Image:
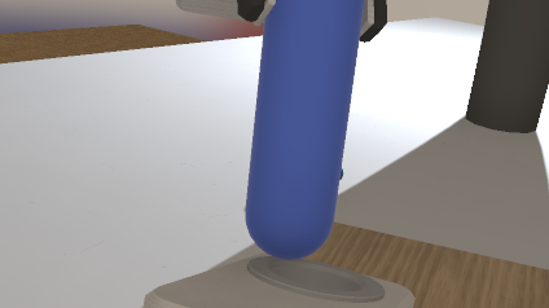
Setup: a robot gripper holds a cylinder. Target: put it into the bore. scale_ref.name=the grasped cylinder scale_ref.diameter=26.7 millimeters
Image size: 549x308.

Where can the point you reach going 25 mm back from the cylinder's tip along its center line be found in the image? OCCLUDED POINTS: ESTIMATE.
[294, 175]
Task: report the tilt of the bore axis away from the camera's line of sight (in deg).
78
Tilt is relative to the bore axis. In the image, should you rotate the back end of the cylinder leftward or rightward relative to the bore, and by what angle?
Rightward, 4°
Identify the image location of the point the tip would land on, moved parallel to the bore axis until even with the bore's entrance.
[283, 263]
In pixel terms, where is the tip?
[284, 257]
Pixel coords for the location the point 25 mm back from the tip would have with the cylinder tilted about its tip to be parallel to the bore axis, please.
[300, 176]
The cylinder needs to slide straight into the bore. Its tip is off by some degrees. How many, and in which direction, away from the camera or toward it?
2 degrees, away from the camera.
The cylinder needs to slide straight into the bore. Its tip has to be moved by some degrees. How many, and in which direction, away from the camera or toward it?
2 degrees, toward the camera.
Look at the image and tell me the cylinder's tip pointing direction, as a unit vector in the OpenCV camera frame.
[-0.13, 0.95, 0.29]
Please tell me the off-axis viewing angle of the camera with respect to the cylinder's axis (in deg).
77
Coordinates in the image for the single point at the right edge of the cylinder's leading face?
[293, 259]
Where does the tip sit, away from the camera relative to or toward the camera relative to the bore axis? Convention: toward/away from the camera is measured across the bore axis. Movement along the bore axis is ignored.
Away
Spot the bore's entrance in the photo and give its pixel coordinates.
[317, 275]
